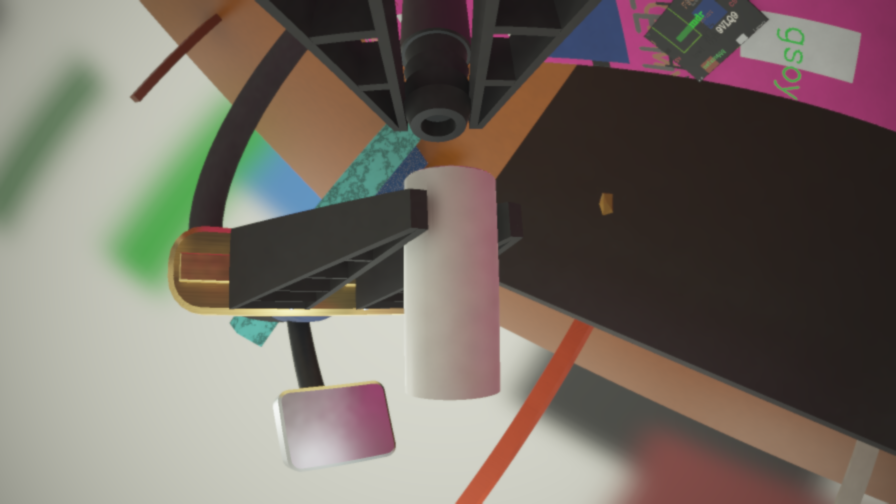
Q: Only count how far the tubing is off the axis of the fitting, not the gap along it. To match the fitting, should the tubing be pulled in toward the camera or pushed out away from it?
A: Pushed out
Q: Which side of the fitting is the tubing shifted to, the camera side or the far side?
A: The camera side, 1 mm.
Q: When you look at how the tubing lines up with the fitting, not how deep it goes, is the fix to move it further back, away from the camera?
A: Yes
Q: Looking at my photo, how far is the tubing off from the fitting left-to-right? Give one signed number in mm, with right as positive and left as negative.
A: +2 mm
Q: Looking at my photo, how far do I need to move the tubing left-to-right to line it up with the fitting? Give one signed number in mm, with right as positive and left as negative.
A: -2 mm
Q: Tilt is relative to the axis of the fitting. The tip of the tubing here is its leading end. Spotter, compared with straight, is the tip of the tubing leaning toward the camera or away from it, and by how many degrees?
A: Toward the camera, 12.1°
